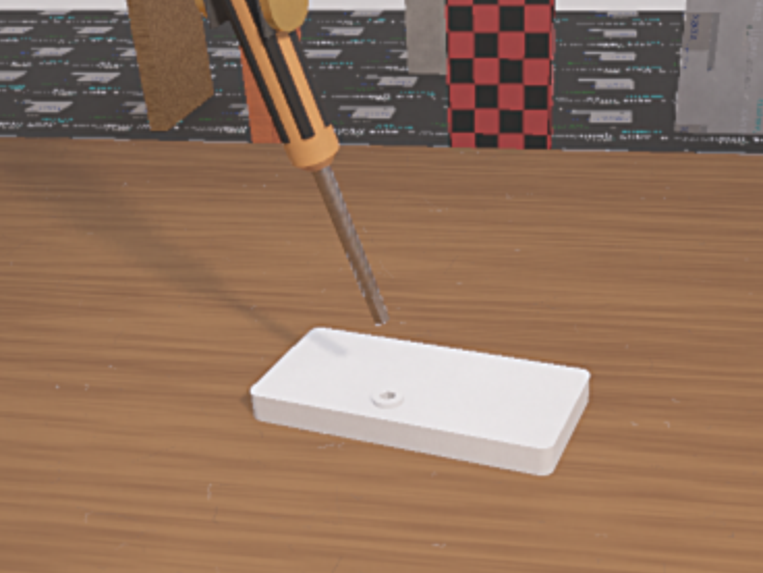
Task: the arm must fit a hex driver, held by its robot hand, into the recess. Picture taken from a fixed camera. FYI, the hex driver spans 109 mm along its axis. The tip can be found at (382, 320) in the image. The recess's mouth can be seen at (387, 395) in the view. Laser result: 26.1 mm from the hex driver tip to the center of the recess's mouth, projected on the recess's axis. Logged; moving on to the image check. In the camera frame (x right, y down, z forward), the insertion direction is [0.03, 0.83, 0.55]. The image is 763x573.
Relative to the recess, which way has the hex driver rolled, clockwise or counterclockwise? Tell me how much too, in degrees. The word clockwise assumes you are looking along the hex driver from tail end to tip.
Unclear from this view: probably between 29 deg clockwise and 26 deg counterclockwise. A closer look or another angle would help.
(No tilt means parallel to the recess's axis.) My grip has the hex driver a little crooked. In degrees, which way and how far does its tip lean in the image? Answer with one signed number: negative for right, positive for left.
-16°
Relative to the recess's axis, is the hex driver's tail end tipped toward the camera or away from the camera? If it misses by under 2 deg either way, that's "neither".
toward
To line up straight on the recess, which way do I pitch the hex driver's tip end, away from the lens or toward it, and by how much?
Toward the lens, 4°
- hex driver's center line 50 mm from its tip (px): (321, 169)
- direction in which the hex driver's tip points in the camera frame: [0.29, 0.75, 0.59]
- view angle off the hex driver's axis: 60 deg
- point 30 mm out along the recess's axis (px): (381, 308)
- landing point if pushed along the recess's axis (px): (387, 395)
